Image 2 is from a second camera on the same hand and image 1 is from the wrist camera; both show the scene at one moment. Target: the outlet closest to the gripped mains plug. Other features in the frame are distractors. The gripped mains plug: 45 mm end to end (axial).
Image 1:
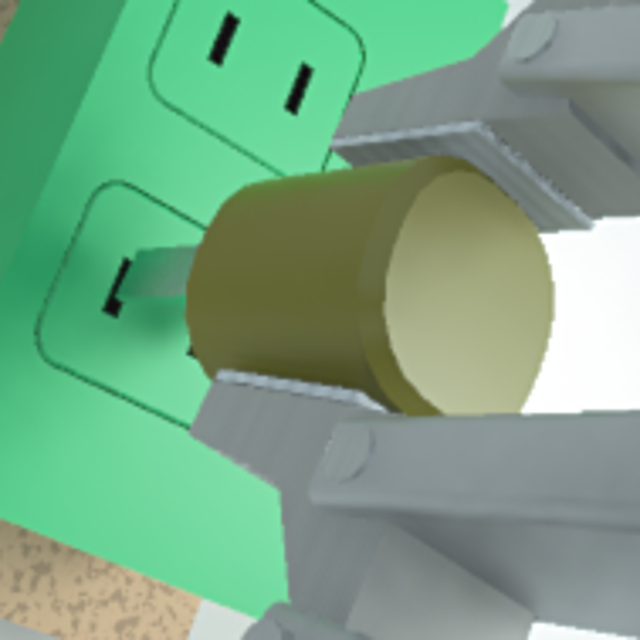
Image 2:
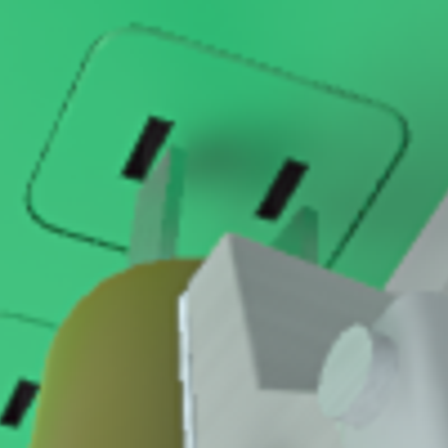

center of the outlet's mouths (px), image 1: [163, 309]
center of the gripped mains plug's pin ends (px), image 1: [168, 303]
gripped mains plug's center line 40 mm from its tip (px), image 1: [432, 300]
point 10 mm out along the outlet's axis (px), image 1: [207, 313]
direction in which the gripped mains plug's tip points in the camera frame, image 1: [-0.59, 0.08, 0.81]
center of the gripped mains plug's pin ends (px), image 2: [228, 199]
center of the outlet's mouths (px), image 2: [214, 170]
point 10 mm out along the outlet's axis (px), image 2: [220, 247]
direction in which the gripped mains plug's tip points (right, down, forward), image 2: [0.08, -0.70, 0.71]
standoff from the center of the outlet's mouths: 2.9 mm
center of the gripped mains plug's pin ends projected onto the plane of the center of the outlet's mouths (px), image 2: [226, 177]
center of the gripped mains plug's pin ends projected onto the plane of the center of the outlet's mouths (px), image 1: [156, 302]

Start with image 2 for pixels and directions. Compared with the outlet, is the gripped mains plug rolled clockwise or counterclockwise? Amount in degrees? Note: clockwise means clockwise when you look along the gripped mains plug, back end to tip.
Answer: clockwise, 6°

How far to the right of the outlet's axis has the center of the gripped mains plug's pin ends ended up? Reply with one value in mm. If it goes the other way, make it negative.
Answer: 0.9

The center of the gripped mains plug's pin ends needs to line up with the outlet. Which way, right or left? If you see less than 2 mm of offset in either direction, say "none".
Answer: none

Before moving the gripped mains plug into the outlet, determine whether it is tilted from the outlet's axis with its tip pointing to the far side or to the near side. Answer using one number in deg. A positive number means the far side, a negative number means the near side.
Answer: -2

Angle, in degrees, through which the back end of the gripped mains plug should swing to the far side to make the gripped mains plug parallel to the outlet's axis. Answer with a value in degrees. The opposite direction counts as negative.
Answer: -2

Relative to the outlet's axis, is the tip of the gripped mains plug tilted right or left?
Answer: right

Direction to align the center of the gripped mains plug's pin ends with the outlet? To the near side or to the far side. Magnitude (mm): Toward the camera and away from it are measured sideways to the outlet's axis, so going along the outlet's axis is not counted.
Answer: near side, 0.9 mm

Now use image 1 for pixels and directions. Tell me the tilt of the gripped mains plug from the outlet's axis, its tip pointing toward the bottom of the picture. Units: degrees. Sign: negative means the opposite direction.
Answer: 3

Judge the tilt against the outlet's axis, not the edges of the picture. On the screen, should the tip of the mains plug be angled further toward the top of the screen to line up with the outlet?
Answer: Yes

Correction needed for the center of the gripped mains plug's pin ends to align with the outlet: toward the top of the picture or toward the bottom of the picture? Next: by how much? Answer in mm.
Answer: down, 0.7 mm

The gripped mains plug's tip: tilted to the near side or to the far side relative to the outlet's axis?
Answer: near side

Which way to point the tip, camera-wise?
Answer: Away from the camera.
